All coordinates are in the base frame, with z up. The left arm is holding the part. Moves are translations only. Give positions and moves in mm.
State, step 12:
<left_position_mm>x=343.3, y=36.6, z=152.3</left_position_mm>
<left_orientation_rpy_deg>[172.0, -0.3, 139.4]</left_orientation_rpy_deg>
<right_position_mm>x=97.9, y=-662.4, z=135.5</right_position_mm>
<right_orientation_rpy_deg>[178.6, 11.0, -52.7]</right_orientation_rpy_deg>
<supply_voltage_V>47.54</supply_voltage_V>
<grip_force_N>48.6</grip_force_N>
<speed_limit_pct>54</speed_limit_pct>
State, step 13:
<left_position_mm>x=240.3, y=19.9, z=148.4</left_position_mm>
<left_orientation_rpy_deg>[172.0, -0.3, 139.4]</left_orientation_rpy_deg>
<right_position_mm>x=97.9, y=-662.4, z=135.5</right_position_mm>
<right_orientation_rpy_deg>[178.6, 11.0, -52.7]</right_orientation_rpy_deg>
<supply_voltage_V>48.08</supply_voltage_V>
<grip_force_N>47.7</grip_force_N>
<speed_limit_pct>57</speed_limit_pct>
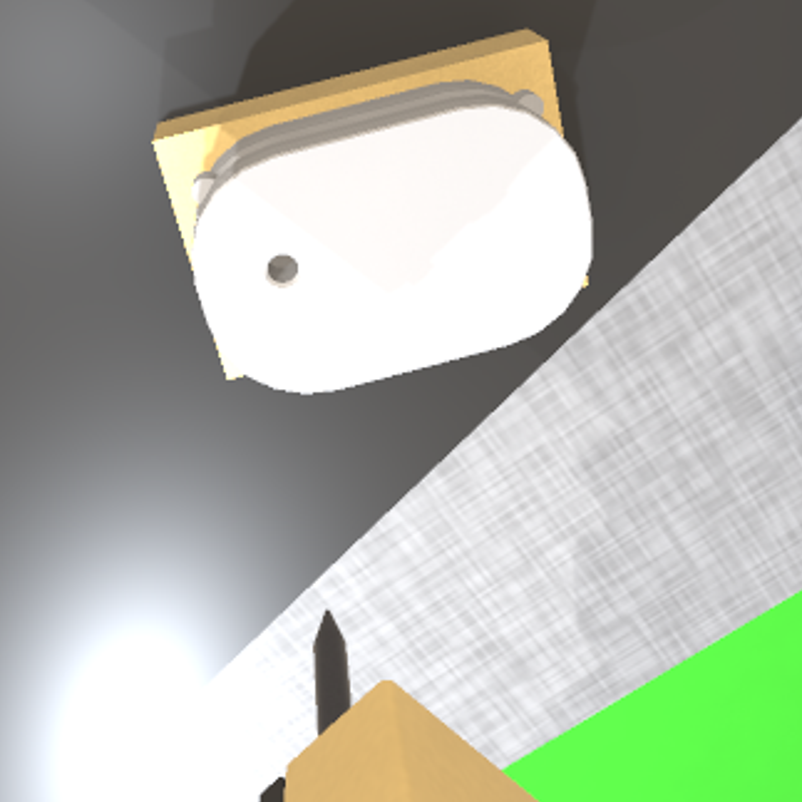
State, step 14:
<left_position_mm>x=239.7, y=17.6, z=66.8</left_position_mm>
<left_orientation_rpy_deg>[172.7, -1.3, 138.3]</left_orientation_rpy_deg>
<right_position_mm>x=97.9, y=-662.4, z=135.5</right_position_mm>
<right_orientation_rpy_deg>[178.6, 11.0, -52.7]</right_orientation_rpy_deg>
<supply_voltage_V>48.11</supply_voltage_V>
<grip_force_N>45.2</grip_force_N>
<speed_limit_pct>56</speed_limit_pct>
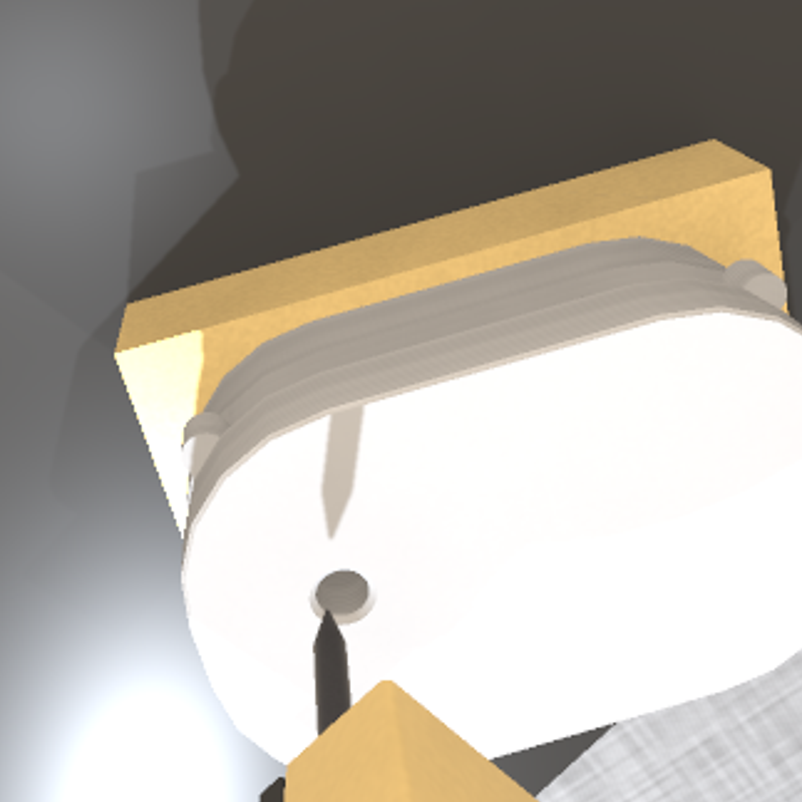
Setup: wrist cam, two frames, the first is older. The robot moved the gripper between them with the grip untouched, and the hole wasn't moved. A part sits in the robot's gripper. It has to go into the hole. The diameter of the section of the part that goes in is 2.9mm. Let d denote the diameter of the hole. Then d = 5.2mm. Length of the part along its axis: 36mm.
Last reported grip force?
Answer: 45.2 N
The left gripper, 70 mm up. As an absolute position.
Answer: x=239.7, y=17.6, z=136.8
